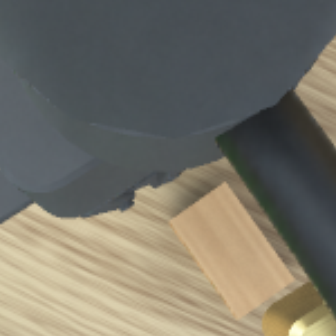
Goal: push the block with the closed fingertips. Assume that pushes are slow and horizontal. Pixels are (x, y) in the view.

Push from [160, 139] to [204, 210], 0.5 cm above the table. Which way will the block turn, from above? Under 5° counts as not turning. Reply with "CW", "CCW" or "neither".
neither
